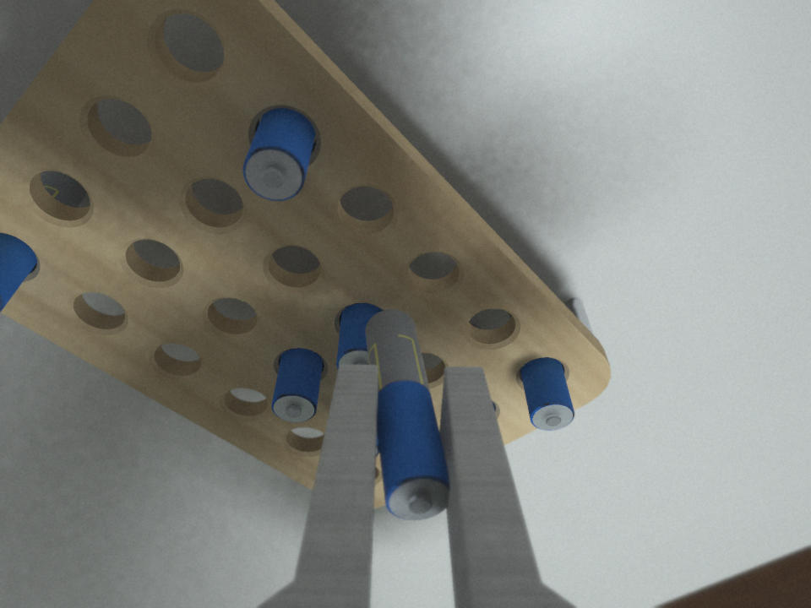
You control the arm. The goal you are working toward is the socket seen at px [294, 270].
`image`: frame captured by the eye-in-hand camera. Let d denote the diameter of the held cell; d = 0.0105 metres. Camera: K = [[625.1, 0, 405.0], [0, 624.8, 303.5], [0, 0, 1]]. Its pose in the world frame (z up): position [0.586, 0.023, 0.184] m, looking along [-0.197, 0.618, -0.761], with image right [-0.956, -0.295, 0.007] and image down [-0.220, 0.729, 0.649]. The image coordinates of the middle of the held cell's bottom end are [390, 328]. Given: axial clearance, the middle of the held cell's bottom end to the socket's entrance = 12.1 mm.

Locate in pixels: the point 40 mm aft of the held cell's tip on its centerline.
[416, 479]
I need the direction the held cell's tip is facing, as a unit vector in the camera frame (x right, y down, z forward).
[-0.12, -0.56, 0.82]
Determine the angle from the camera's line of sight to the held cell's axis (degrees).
37.1 deg
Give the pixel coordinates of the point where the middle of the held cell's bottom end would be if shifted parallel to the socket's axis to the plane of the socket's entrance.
[390, 292]
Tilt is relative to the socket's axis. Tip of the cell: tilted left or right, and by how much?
Left by 5.7°
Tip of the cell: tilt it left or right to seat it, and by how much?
Right by 5.7°
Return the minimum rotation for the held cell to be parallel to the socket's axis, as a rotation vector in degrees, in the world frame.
[-8, 5, 0]
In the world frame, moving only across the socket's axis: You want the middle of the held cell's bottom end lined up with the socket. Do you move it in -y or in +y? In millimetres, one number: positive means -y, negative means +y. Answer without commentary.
0.0
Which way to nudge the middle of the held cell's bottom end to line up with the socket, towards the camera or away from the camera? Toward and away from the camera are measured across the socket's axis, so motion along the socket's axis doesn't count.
towards
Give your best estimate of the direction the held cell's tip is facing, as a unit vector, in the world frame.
[0.08, 0.13, -0.99]
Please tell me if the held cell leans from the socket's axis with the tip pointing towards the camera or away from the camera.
away
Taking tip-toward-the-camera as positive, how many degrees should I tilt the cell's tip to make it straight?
6.9 degrees
